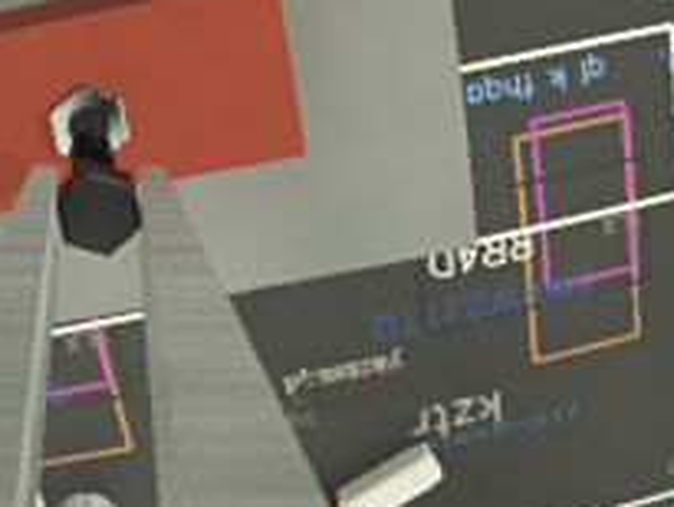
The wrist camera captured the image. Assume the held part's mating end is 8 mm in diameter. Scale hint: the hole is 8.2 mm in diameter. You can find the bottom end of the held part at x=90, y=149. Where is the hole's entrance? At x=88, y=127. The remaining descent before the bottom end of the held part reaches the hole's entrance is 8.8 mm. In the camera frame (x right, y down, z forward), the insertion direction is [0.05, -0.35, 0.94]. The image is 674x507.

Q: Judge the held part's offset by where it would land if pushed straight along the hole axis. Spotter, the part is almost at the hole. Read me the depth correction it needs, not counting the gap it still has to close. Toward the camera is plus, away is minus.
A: +1.7 mm

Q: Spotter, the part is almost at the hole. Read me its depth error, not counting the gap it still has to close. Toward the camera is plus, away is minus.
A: -1.7 mm

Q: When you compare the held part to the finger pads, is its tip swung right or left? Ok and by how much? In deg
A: 3° left

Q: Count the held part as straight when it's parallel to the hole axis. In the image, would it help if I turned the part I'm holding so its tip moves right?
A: Yes

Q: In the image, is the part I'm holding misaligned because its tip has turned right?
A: No

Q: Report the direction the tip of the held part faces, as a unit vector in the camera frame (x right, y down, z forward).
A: [-0.04, -0.35, 0.94]

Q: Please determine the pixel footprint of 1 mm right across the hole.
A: 5.2

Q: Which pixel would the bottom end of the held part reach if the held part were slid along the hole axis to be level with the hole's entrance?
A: x=93, y=136

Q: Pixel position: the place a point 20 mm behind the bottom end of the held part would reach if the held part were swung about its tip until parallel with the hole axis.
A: x=83, y=185

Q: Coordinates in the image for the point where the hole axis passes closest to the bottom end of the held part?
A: x=85, y=140
